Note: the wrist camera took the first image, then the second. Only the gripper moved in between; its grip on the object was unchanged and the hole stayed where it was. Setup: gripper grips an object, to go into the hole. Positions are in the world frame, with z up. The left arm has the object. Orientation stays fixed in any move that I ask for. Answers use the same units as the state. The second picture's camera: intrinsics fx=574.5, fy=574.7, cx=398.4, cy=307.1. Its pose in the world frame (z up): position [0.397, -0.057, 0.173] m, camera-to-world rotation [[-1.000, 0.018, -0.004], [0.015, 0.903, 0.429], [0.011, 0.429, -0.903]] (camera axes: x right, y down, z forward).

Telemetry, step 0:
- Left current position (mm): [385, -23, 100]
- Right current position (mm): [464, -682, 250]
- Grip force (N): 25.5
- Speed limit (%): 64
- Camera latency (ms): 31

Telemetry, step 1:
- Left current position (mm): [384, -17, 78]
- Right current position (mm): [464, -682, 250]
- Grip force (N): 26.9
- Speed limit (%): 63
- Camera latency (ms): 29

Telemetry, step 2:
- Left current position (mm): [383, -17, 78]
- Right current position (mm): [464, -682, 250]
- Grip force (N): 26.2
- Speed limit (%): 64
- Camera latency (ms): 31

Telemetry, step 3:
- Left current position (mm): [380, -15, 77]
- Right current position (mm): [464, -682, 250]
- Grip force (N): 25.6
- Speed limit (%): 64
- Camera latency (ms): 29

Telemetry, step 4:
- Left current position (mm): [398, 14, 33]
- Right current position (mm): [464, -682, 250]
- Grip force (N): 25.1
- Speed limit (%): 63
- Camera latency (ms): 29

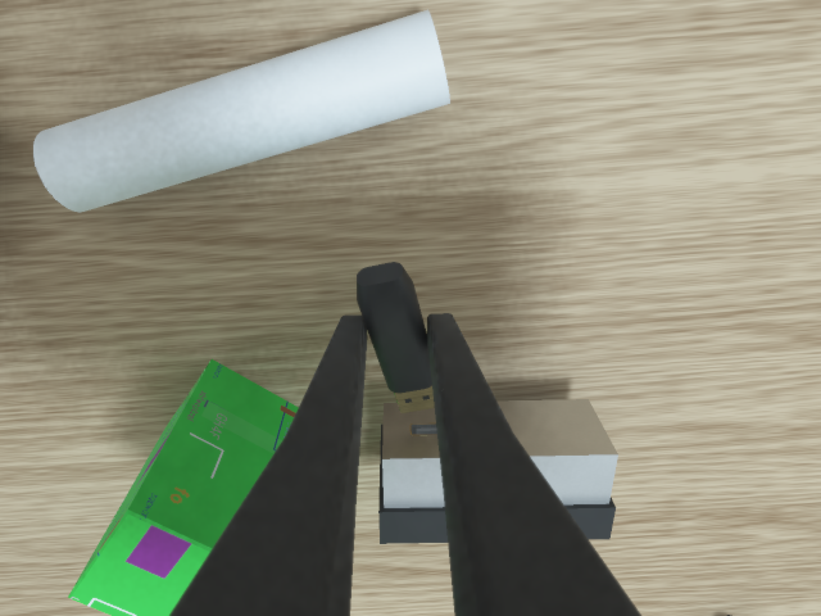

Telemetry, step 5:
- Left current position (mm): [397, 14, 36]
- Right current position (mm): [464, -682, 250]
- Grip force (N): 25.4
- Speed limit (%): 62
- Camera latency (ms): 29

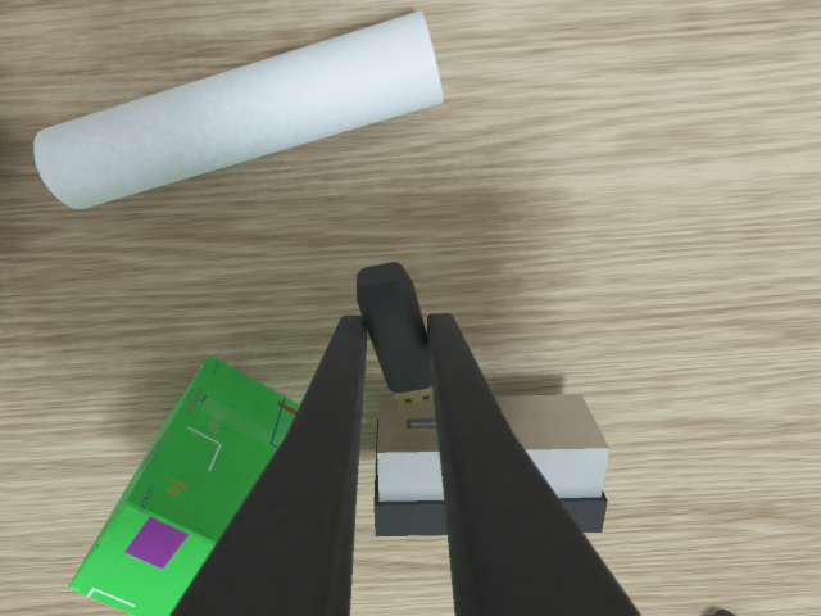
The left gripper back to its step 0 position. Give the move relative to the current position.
[-12, -37, 64]
